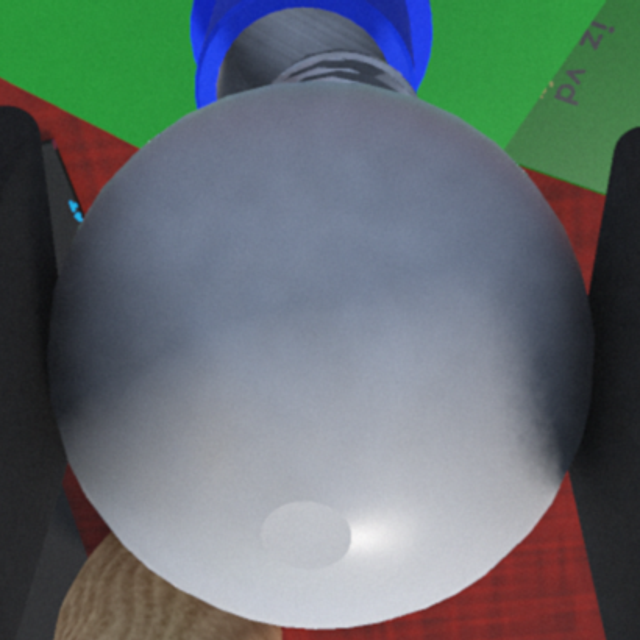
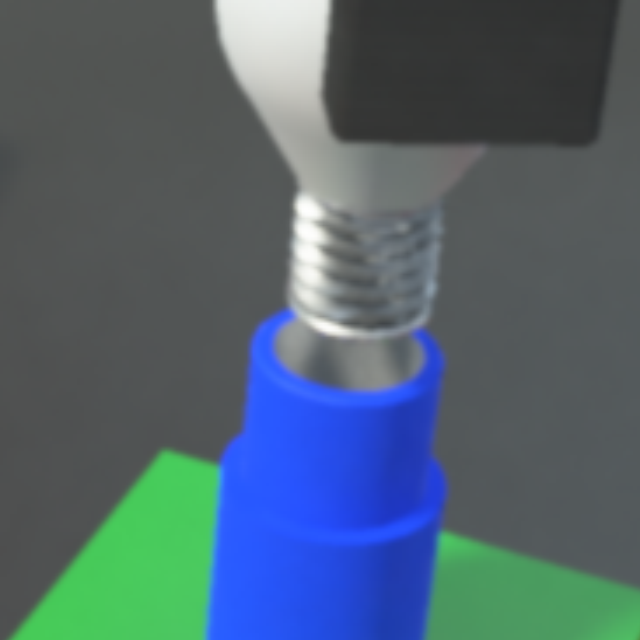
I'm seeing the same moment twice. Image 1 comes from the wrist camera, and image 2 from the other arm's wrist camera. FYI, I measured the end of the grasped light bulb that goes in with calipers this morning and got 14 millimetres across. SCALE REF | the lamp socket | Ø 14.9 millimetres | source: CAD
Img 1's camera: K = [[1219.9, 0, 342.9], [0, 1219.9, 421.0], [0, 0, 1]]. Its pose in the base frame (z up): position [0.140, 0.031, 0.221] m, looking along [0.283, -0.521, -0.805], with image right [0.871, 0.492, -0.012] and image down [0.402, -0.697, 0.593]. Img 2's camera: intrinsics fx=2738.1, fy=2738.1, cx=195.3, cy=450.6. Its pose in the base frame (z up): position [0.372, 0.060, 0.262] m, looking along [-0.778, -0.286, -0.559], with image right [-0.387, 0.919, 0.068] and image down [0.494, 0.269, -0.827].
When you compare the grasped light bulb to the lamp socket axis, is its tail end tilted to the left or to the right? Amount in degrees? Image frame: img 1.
left, 1 deg

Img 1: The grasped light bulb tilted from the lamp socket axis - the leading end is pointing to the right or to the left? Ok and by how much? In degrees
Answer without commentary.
right, 1 deg

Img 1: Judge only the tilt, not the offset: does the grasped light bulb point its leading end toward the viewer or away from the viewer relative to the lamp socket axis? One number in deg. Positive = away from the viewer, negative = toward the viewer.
-1

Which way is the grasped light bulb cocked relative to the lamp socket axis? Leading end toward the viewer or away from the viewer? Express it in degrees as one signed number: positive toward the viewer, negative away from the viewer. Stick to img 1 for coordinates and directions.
1

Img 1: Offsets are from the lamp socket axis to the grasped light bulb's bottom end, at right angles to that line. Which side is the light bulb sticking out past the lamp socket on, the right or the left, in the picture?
right

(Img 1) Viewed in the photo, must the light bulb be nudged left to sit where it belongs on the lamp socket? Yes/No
Yes
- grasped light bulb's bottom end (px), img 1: (341, 131)
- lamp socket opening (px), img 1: (305, 97)
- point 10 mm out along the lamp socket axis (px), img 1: (300, 146)
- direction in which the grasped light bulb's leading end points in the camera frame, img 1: [0.03, -0.60, 0.80]
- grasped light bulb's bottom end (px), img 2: (359, 307)
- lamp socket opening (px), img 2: (348, 350)
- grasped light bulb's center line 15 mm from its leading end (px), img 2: (373, 166)
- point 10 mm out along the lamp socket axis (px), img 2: (359, 261)
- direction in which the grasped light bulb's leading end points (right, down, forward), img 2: [-0.06, 0.84, 0.54]
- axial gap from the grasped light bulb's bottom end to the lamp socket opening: 7 mm
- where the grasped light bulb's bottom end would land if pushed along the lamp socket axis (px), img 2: (352, 367)
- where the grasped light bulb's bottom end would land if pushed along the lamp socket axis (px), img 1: (342, 99)

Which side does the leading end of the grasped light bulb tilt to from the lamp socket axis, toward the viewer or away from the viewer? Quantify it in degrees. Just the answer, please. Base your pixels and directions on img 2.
toward, 1 deg

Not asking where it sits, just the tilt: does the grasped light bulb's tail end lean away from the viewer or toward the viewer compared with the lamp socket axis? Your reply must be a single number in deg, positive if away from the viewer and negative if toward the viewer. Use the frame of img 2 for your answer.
1
